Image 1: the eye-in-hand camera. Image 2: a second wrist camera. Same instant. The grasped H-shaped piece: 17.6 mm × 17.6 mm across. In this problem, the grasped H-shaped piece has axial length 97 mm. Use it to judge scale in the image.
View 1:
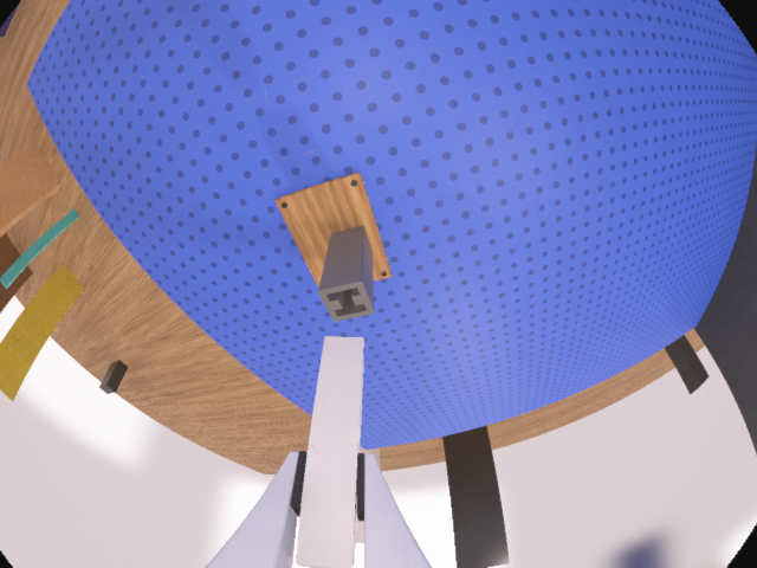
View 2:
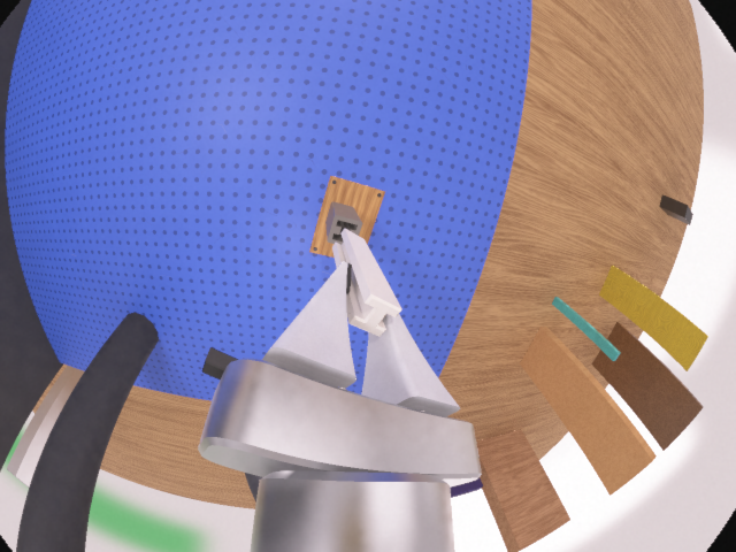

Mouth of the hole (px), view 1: (346, 302)
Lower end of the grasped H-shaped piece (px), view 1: (345, 346)
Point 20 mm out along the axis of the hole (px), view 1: (344, 330)
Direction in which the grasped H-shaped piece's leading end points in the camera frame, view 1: [0.03, -0.66, 0.75]
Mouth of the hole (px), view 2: (344, 232)
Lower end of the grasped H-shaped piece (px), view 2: (347, 242)
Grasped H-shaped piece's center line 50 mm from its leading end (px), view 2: (358, 271)
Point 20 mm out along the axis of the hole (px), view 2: (347, 239)
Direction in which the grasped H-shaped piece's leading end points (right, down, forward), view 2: [-0.17, -0.47, 0.87]
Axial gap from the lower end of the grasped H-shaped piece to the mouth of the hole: 30.0 mm
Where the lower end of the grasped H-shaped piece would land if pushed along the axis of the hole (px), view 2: (344, 231)
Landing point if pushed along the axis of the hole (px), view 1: (348, 303)

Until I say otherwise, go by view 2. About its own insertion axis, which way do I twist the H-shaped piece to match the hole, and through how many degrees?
Counterclockwise, through 16 degrees.

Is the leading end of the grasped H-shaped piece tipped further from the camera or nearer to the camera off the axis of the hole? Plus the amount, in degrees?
Nearer, 1°

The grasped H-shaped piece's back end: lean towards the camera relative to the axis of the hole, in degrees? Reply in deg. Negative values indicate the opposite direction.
-1

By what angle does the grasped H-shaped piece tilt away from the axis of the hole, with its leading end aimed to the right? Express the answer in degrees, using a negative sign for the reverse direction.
-1

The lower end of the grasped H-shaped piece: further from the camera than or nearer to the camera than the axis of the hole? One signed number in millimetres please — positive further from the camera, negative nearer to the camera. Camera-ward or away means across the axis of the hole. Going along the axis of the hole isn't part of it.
-1.1
